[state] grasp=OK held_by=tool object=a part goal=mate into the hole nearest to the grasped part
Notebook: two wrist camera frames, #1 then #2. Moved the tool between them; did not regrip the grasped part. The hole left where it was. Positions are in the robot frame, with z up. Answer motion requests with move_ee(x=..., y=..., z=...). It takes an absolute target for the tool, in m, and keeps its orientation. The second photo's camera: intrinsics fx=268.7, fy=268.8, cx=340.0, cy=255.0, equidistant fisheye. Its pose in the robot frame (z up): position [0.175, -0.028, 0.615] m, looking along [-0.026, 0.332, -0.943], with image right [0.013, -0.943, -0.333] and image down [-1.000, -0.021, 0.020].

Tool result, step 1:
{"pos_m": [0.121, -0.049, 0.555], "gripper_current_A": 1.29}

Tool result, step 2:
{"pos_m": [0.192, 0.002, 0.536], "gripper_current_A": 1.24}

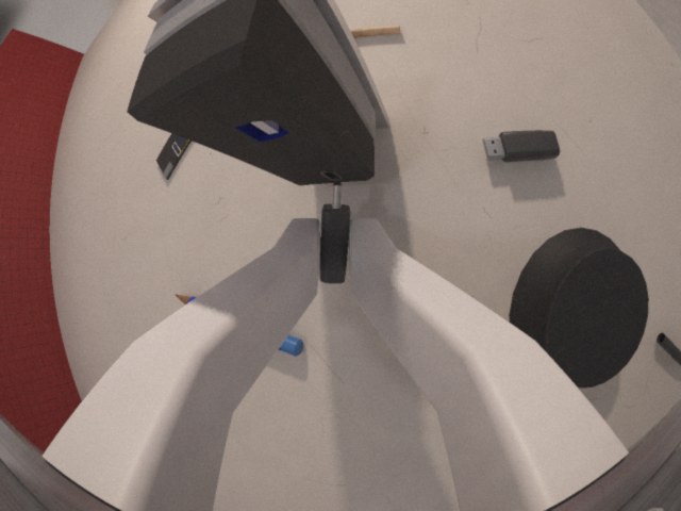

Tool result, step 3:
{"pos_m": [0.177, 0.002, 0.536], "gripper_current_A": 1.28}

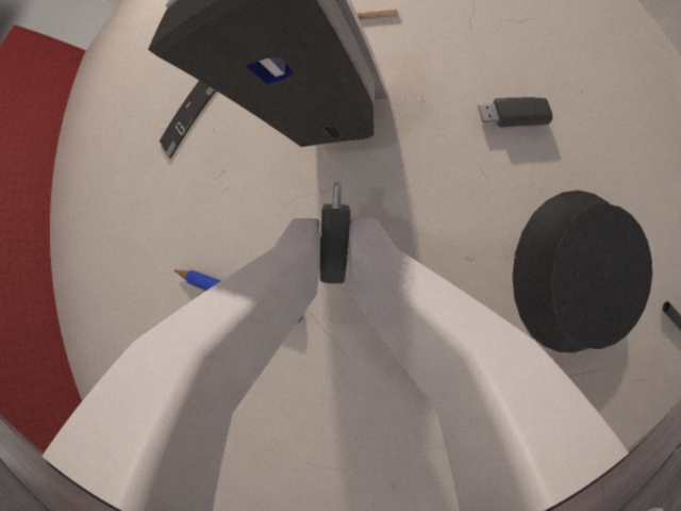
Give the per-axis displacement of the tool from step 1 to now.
[0.056, 0.051, -0.019]
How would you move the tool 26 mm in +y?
move_ee(x=0.177, y=0.028, z=0.536)
